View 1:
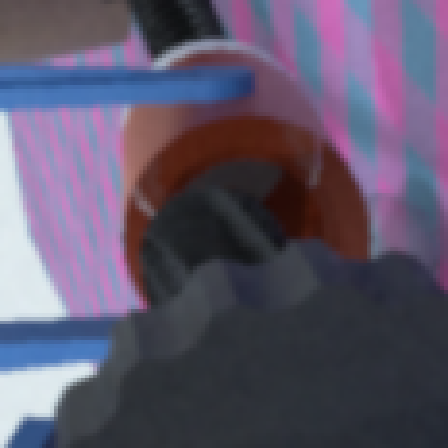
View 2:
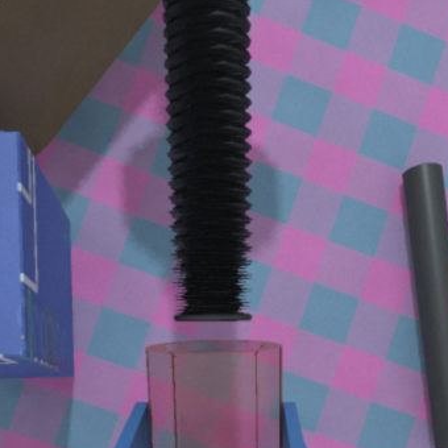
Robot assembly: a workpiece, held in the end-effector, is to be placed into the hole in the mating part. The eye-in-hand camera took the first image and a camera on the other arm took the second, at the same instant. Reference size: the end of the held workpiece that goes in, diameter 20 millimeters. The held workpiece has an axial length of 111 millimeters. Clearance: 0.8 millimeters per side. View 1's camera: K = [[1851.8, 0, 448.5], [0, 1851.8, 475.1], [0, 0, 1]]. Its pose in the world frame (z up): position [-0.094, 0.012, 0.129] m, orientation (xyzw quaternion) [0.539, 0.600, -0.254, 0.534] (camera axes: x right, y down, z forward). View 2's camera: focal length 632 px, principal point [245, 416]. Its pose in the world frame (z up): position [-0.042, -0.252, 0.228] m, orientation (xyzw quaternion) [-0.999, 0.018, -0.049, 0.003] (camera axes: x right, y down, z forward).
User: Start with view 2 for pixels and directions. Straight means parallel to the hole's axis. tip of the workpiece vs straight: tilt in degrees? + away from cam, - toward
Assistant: -3°
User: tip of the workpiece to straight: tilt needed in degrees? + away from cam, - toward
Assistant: +3°
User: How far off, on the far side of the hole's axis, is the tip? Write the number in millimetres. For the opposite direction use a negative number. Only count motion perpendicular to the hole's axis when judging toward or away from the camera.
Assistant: -5.4
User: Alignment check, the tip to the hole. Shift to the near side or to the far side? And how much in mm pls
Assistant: far side, 5.4 mm
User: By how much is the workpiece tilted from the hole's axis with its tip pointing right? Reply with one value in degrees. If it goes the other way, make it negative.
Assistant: 0
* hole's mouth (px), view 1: [248, 239]
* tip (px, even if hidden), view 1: [211, 254]
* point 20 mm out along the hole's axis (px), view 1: [258, 274]
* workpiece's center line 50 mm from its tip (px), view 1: [253, 359]
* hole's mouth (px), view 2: [214, 346]
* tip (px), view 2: [213, 320]
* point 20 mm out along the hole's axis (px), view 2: [212, 264]
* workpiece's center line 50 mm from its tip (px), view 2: [208, 99]
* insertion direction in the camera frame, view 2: [0.01, 0.98, 0.21]
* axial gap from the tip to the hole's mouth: 6.7 mm
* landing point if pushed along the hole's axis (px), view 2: [213, 348]
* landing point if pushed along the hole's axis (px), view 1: [209, 243]
